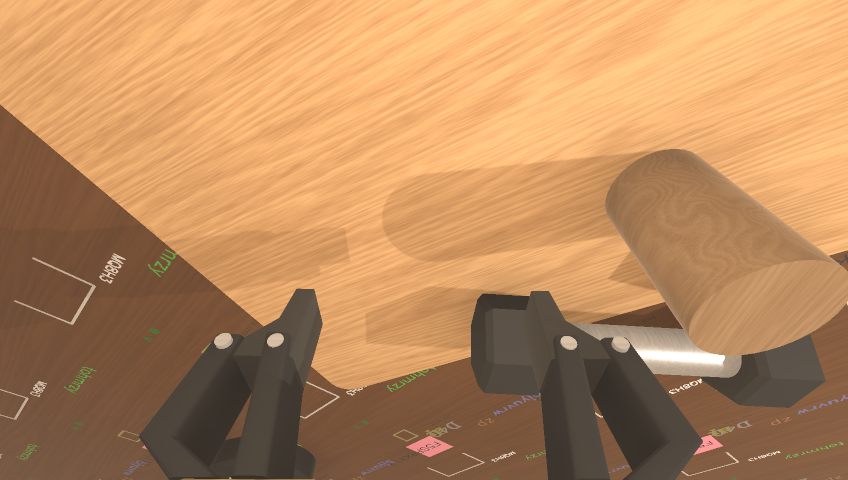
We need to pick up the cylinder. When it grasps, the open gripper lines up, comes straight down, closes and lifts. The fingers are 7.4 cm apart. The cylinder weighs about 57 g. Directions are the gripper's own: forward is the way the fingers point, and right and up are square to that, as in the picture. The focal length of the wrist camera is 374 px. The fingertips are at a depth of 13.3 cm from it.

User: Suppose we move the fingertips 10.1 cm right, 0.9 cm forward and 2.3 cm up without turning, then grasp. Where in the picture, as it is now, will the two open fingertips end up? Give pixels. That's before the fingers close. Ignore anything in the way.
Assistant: [612, 243] and [831, 245]

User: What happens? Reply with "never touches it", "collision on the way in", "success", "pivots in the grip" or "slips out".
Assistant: success
